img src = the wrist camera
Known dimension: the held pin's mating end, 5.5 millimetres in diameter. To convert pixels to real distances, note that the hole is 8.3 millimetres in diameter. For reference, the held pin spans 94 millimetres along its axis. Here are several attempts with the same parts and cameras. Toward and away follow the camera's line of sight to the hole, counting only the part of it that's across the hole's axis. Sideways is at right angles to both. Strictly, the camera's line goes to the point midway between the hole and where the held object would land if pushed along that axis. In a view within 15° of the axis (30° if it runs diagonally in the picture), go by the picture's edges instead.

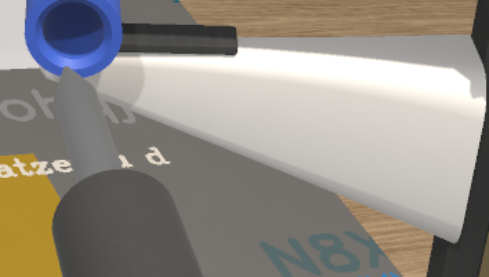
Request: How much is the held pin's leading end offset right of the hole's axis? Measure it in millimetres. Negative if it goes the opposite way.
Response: -0.9
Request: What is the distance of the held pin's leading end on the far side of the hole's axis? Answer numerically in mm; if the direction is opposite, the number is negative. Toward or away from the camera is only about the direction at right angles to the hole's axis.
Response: 1.4

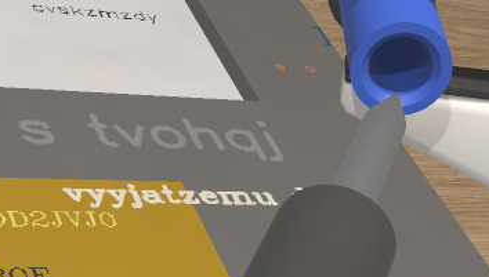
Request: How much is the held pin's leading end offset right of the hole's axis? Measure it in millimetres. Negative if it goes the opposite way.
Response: -1.3
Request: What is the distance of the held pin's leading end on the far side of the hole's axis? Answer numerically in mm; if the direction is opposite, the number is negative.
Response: 3.3

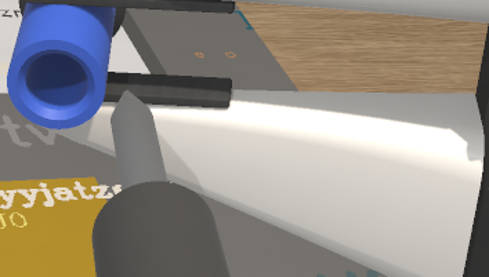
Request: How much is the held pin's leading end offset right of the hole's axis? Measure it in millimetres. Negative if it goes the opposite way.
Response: 9.3

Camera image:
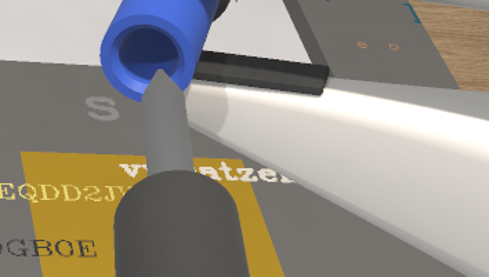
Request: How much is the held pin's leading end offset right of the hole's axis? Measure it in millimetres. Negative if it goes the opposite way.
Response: 2.1
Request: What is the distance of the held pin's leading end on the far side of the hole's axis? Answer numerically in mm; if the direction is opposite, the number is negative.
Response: -1.6

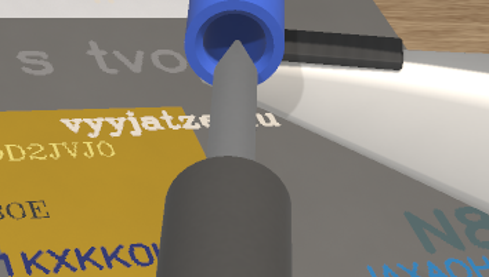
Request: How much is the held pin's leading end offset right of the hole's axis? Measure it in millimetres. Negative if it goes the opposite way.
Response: 0.4
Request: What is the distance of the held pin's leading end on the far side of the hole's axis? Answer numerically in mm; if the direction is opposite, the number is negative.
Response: -0.9

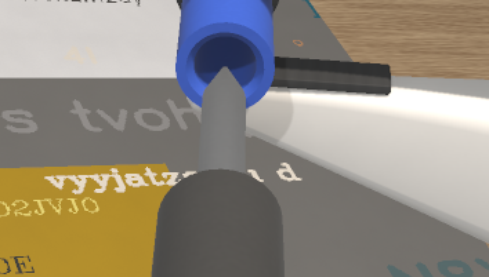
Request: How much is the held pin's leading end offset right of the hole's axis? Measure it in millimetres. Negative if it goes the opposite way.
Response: 0.0
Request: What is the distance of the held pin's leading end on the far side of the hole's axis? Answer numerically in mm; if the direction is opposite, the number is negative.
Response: 0.0

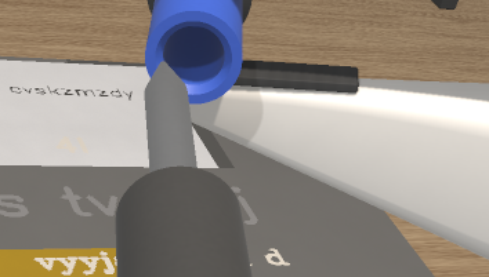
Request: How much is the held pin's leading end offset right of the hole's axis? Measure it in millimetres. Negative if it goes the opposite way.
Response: -3.9
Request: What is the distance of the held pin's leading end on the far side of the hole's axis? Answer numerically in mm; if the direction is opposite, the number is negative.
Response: -0.2

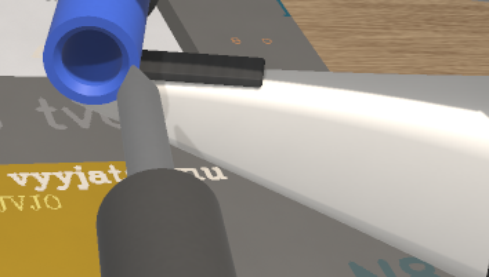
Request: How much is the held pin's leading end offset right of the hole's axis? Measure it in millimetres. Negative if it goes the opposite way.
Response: 5.6
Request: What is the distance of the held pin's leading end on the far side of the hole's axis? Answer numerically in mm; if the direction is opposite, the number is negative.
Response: -2.7
